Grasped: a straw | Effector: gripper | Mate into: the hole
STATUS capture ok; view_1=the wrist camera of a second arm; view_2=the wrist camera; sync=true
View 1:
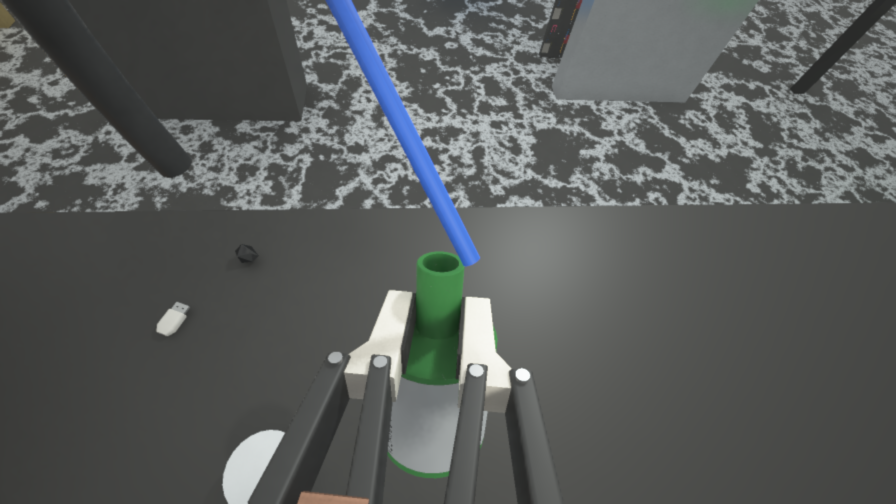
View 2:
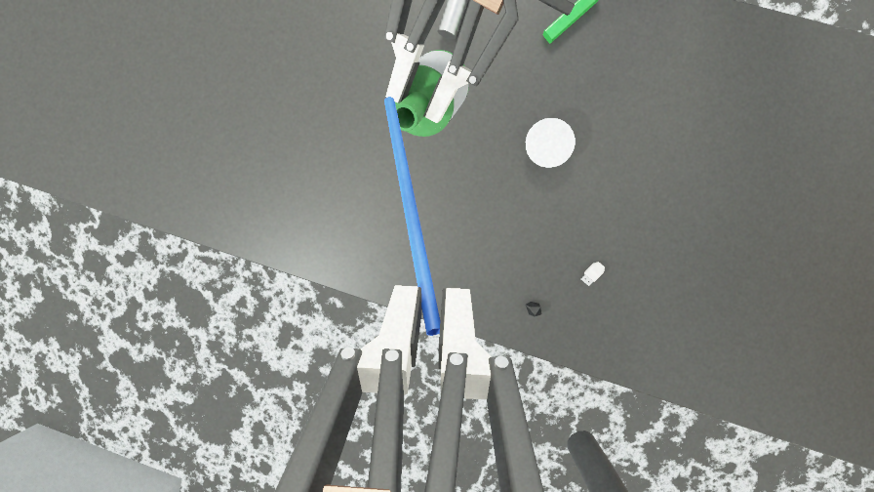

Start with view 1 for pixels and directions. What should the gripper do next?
Tilt the straw's rear end 30° right and 8° towards the camera, pivoting on its tip. Shift the straw 12 mm left and 9 mm away from the camera. Then push it straight in.
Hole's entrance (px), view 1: (440, 262)
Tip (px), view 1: (471, 261)
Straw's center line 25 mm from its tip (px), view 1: (440, 200)
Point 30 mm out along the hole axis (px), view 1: (444, 189)
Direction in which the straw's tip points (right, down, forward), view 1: [0.44, 0.84, 0.30]
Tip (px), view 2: (389, 101)
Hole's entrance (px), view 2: (404, 118)
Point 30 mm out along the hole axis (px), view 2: (388, 133)
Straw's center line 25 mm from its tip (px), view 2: (394, 124)
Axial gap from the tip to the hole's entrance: 7 mm
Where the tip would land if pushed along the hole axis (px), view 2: (393, 98)
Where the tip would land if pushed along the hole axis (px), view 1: (470, 277)
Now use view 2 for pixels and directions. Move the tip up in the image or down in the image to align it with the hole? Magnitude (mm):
13 mm down
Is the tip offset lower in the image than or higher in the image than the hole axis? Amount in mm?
13 mm higher
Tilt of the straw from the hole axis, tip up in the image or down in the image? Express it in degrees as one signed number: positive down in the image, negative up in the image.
-17
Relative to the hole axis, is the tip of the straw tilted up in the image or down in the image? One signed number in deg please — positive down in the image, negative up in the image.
-17
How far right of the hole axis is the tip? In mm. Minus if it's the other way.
-7
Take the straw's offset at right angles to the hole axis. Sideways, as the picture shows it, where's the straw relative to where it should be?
Too far left
